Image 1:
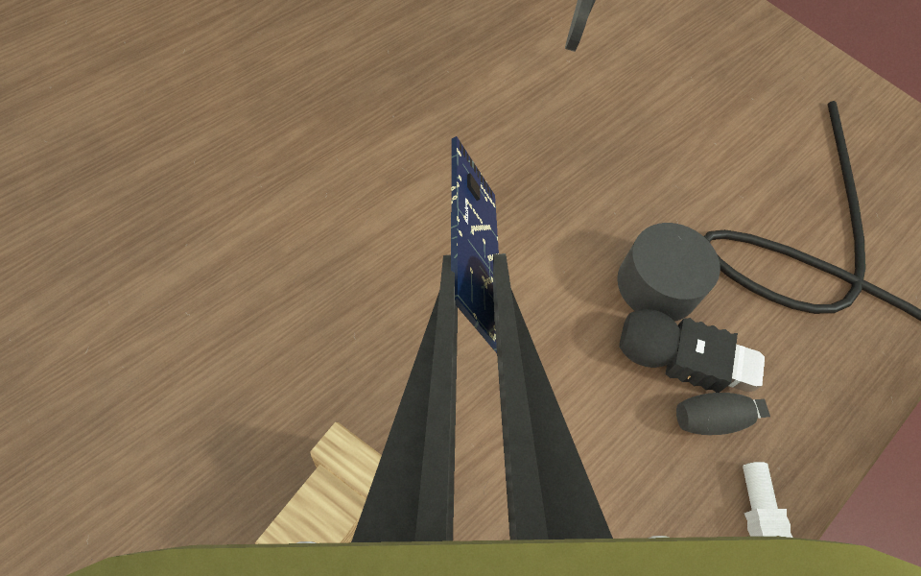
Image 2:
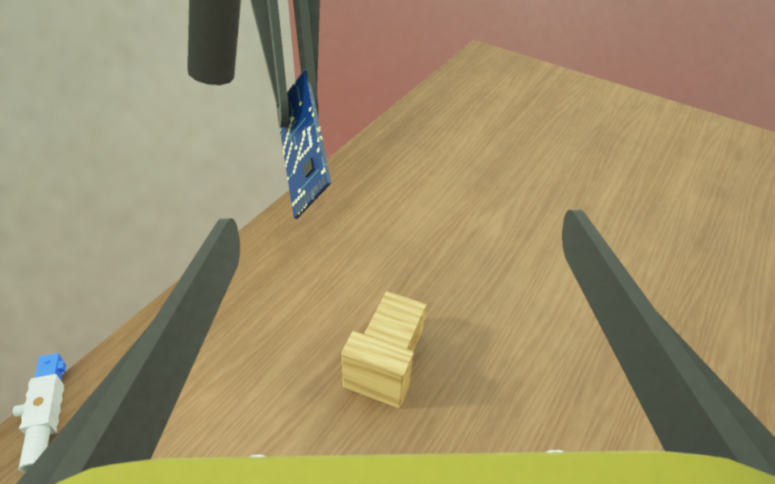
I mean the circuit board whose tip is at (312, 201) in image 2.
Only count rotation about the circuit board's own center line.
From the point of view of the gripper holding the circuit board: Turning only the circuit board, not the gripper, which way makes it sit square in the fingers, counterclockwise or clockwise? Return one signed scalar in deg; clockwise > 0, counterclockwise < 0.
27

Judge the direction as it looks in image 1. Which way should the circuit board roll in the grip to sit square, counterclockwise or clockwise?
Clockwise

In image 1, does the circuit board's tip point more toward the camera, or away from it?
Away

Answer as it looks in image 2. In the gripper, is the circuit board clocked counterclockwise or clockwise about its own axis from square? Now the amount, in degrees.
27° clockwise

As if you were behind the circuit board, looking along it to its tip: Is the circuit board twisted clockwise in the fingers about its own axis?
No
